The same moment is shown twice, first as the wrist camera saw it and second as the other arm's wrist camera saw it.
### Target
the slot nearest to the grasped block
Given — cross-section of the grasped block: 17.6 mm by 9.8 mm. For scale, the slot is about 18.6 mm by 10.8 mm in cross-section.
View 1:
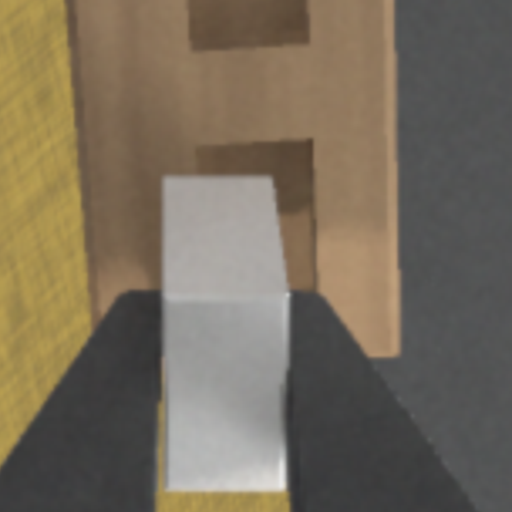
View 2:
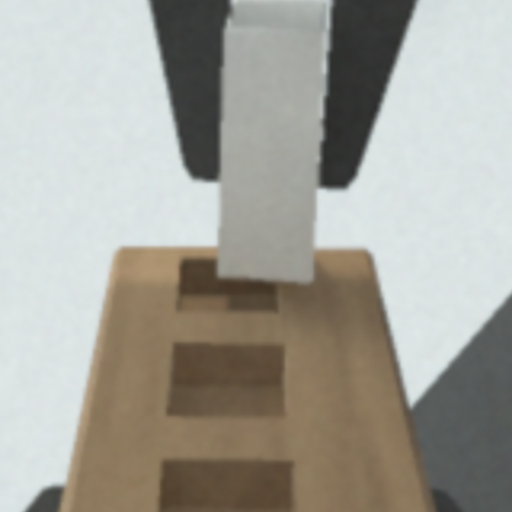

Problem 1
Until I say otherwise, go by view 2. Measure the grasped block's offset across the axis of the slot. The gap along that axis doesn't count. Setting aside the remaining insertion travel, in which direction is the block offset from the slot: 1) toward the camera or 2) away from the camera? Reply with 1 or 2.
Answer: 2

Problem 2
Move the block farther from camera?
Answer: No

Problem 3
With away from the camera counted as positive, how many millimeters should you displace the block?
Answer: -2 mm

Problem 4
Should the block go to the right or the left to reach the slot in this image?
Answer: The left

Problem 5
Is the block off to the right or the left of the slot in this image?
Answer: The right
